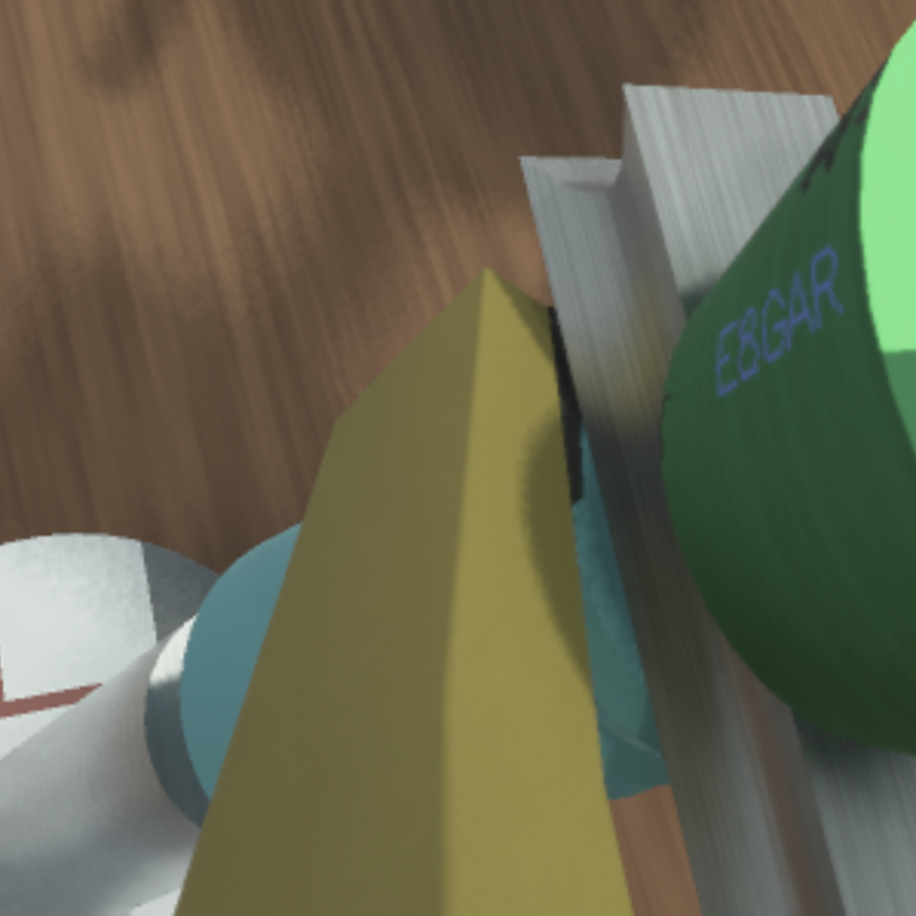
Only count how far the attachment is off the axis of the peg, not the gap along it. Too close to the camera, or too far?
Too close.

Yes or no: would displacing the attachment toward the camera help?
No

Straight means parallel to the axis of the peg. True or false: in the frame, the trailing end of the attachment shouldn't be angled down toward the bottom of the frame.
True

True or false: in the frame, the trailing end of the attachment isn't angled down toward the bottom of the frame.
False

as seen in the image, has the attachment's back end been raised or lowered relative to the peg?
it's been lowered.

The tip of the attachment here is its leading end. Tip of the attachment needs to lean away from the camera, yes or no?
Yes

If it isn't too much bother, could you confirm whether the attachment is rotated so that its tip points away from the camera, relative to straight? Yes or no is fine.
No

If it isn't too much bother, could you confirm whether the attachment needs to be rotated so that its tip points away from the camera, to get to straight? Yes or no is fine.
Yes

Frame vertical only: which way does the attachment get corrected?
Toward the top

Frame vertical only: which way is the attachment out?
Toward the bottom

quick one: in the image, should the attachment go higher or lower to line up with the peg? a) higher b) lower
a
